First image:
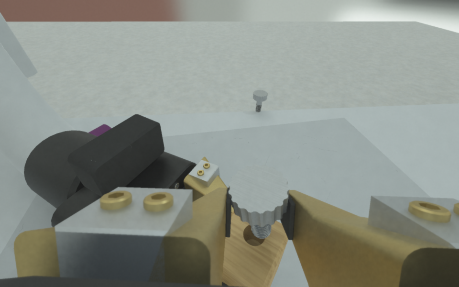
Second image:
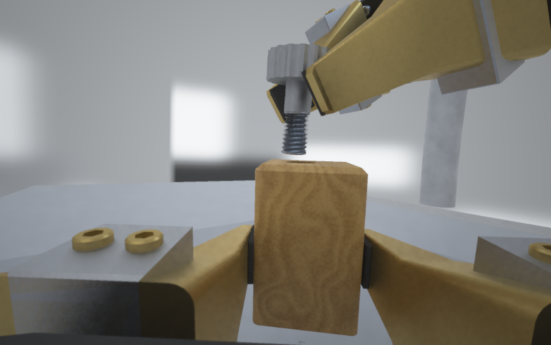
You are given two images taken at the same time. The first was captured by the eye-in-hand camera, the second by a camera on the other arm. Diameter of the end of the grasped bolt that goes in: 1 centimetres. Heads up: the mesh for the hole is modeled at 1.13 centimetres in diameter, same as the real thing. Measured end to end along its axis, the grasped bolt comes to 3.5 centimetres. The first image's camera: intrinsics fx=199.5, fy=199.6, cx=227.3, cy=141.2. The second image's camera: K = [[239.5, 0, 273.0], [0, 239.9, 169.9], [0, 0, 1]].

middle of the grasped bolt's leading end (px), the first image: (261, 229)
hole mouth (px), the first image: (254, 234)
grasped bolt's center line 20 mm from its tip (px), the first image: (259, 207)
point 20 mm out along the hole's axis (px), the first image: (256, 213)
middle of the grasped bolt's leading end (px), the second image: (293, 153)
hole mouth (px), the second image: (300, 162)
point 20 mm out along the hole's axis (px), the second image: (303, 107)
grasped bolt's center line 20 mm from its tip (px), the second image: (298, 98)
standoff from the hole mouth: 3 mm
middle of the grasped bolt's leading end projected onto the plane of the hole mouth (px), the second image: (293, 161)
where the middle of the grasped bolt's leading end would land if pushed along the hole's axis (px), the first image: (260, 232)
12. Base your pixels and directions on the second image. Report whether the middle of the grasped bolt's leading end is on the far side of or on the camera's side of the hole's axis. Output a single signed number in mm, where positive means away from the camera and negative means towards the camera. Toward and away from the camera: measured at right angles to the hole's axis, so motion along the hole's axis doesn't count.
2
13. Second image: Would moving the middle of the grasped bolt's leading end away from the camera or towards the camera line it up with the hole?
towards
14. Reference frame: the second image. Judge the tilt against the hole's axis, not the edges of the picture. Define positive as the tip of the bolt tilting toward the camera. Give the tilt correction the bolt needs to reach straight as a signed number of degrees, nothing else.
6
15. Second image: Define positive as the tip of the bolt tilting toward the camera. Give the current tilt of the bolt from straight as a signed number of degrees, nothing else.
-6
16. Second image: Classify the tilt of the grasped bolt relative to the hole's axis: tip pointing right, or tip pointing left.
left
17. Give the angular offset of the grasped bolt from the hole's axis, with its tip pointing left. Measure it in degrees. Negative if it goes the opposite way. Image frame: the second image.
3
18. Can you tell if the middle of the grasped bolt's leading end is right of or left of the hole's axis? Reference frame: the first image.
right
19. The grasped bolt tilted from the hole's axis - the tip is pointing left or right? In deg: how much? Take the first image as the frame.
6° right
